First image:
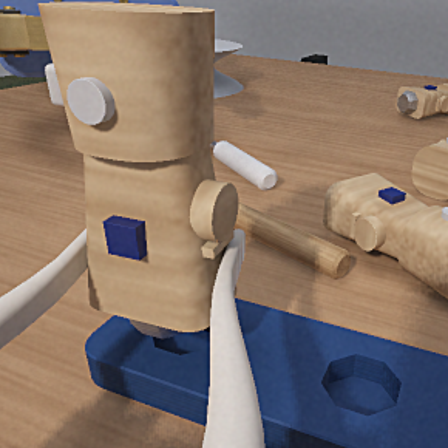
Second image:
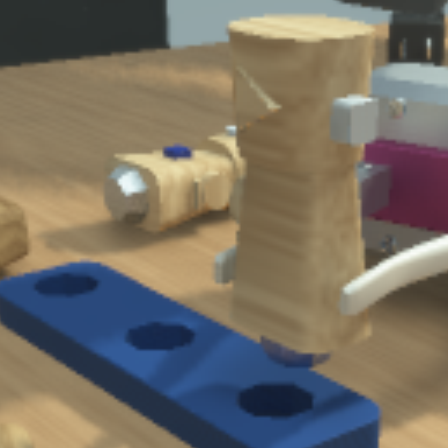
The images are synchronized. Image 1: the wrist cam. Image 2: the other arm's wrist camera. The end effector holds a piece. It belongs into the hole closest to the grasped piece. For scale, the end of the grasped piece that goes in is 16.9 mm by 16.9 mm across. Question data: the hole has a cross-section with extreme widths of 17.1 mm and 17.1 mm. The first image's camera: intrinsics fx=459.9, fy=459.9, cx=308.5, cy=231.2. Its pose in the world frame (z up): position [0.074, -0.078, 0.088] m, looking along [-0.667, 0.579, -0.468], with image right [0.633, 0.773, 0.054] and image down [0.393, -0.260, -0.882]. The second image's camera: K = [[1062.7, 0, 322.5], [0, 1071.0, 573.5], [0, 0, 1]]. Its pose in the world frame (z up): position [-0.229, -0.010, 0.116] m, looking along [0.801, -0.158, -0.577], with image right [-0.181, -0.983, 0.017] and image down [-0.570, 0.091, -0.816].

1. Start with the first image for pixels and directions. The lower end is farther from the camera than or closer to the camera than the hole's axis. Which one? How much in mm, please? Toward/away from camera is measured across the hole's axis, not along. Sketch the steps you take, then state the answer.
The first image: lower end at (168, 319), hole at (187, 329)
The second image: lower end at (298, 355), hole at (274, 399)
Let g be the gap along the axis, d the offset away from the first image's camera, and s the offset to the right in the first image
s ≈ -4.2 mm
In the first image it looks 2.9 mm out along the axis: 0.77 g + 0.63 d + 0.01 s = 2.9
In the second image it looks 9.6 mm out along the axis: 0.9 g - 0.43 d + 0.1 s = 9.6
Solving: g = 8.4 mm, d = -5.6 mm
So: 5.6 mm closer
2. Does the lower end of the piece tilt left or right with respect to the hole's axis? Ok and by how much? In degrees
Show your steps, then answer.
Lower end at (168, 319)
50 mm back along its center line: (142, 101)
If it were straight, that would be at (143, 102)
The difference has a component of 1.2 px left
At about 5.79 px/mm, that's 1.2 / 5.79 = 0.2 mm
Its tail end leans asin(0.2 / 50) = 0° that way
So: 0°
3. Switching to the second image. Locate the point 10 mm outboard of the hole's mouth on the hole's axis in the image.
(274, 357)
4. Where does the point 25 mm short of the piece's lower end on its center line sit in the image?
(299, 243)
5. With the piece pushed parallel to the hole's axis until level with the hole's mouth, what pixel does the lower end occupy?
(298, 390)
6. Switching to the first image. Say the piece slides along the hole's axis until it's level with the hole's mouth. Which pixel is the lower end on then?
(171, 347)
